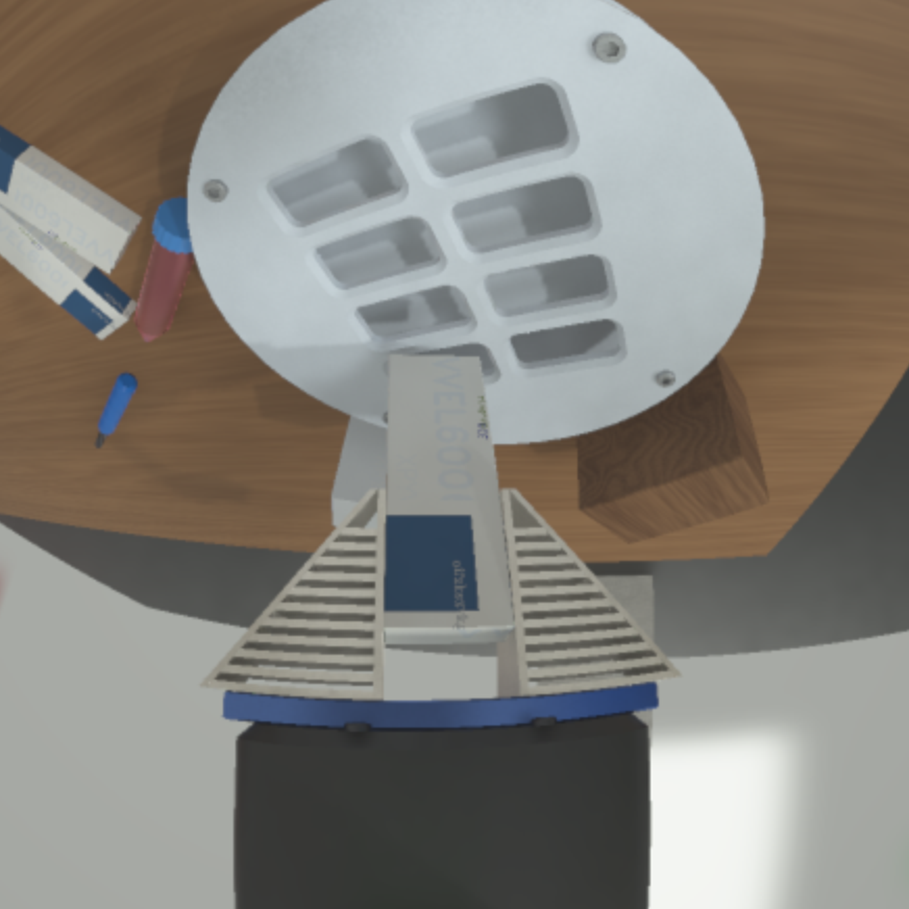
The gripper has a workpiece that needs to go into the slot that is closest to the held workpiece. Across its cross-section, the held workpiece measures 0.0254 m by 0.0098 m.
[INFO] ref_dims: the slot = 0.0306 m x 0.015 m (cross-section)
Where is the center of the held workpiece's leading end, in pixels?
[433, 367]
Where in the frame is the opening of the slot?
[441, 371]
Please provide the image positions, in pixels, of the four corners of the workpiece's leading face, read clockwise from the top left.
[389, 353], [479, 355], [475, 380], [389, 379]
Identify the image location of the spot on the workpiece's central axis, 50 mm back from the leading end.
[442, 520]
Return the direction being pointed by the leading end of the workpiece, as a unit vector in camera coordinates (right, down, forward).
[0.00, -0.77, 0.64]
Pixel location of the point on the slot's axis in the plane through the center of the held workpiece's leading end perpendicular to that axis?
[439, 381]
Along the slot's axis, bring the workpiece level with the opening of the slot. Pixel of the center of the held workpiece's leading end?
[435, 357]
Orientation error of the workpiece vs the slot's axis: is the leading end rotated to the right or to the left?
left
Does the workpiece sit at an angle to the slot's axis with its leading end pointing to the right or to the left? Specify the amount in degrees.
left, 8°
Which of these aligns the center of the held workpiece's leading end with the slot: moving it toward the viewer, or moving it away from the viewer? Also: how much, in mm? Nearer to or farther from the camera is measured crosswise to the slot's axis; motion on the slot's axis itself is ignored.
away, 6 mm
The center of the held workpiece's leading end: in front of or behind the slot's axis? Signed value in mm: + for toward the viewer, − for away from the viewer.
+6
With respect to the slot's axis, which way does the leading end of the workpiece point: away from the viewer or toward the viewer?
away
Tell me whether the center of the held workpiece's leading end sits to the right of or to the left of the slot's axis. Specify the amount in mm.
left, 2 mm
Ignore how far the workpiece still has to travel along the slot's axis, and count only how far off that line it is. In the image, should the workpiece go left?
No
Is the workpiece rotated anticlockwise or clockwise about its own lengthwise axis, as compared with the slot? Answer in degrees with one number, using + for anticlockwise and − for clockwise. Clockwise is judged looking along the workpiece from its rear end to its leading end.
-26
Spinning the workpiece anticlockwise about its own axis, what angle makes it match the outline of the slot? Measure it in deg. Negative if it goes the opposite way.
+26
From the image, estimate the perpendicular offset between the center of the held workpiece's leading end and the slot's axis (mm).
6 mm
